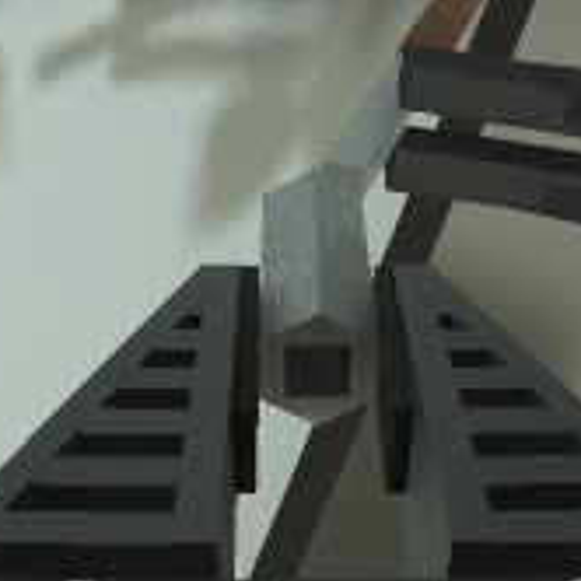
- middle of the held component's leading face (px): [311, 219]
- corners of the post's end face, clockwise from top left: [322, 159], [365, 170], [358, 209], [316, 199]
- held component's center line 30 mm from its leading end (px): [317, 352]
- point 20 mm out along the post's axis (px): [301, 246]
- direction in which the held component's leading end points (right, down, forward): [0.00, -0.57, 0.82]
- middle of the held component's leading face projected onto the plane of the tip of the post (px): [347, 163]
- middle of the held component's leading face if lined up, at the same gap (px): [304, 242]
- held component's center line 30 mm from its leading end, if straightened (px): [235, 338]
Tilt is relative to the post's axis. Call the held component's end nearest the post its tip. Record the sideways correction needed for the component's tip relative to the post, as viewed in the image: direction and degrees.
Right, 17°
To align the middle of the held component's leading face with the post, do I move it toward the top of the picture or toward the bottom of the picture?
down
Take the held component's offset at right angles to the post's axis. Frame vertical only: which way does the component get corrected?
Toward the bottom
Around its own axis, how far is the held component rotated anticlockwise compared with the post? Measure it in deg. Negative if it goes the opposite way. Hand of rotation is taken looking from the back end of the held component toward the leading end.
7
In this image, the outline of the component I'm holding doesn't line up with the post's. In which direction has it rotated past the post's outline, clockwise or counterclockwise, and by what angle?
Counterclockwise, 7°.
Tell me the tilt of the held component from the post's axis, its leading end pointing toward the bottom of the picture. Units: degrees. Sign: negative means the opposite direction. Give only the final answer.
-2
